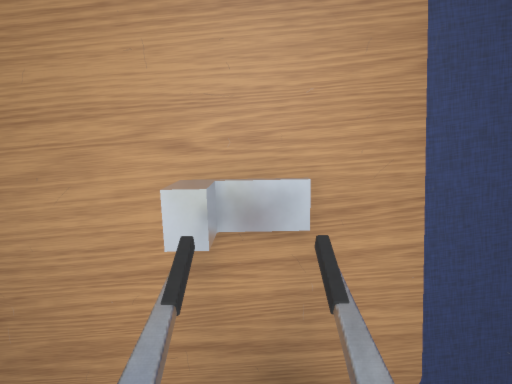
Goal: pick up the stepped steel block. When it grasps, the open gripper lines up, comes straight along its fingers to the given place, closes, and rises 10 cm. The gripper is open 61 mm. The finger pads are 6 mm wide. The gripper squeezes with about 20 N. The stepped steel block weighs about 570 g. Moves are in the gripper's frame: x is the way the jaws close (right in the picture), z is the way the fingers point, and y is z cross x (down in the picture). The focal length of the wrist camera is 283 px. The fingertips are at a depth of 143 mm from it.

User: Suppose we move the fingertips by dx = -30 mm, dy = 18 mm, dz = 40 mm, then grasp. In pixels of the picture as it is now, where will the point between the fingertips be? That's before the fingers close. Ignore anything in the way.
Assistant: [209, 218]

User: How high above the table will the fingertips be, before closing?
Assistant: 31 mm

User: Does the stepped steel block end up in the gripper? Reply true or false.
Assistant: true

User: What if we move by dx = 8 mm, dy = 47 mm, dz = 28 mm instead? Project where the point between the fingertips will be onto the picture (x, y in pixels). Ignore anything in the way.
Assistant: [266, 262]

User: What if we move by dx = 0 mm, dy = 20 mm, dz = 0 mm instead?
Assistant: [254, 268]

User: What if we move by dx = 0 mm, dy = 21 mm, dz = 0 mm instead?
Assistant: [254, 268]

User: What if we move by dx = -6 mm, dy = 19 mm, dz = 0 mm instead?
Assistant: [243, 266]
